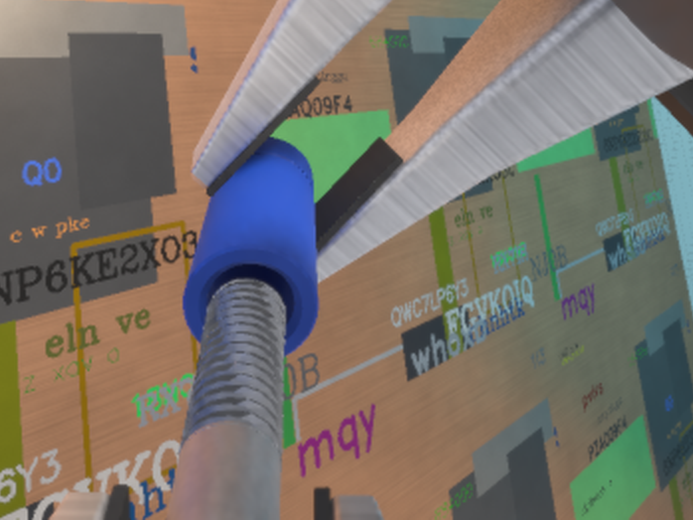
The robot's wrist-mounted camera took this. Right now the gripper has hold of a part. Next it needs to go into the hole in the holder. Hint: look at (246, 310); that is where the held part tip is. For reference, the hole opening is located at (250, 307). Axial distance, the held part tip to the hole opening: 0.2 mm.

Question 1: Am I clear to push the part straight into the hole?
Yes. It's lined up and straight, so slide it straight in.
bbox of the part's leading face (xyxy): [209, 277, 284, 343]
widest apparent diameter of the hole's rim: 88 px
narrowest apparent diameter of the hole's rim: 77 px
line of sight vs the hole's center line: 35°
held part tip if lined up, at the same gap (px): (250, 308)
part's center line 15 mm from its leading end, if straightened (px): (235, 399)
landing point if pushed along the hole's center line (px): (246, 309)
